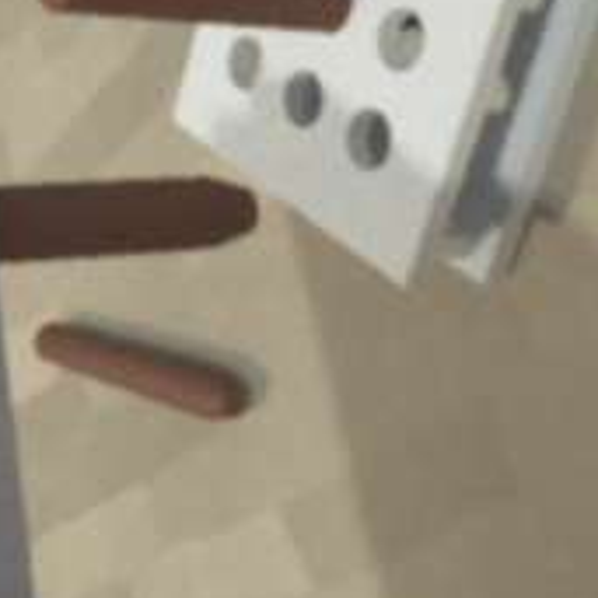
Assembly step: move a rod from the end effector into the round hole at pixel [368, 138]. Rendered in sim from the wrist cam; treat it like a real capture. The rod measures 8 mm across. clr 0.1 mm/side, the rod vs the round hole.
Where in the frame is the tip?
(247,210)
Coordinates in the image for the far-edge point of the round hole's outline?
(346,139)
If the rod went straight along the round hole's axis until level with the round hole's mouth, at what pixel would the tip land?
(438,208)
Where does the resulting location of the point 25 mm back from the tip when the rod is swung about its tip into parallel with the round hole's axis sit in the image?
(51,212)
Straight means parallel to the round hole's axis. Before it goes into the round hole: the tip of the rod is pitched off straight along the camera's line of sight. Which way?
Toward the lens
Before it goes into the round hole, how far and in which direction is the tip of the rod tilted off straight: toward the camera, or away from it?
8° toward the camera
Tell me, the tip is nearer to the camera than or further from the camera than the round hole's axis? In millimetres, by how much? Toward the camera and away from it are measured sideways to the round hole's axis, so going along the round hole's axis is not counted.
nearer, 11.6 mm
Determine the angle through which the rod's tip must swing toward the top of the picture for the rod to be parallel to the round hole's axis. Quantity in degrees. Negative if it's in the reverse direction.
-3
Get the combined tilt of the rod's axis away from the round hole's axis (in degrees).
8°
